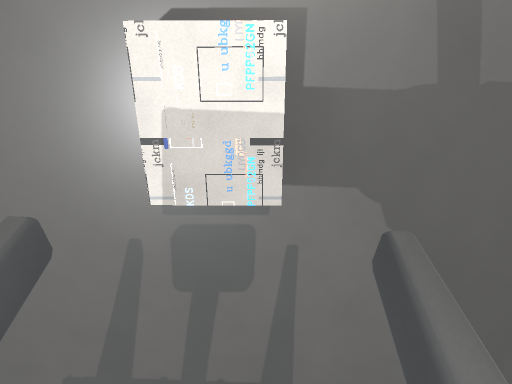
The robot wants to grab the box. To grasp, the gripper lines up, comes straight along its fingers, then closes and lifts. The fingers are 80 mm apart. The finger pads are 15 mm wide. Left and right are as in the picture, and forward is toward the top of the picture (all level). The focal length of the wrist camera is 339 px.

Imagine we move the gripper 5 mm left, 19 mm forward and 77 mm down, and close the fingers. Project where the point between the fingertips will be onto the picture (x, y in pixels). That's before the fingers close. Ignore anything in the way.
(221, 106)

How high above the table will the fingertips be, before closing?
29 mm

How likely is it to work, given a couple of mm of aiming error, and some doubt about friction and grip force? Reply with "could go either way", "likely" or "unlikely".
likely

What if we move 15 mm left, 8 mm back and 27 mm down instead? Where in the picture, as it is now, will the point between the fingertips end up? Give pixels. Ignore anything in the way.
(179, 218)

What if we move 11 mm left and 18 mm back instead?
(173, 299)

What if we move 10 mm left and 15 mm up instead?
(151, 283)

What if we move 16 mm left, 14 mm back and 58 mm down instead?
(194, 195)

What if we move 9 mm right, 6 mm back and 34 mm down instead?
(252, 202)

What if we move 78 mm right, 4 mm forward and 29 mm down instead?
(473, 184)

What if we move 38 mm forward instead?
(201, 77)

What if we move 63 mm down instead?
(231, 158)
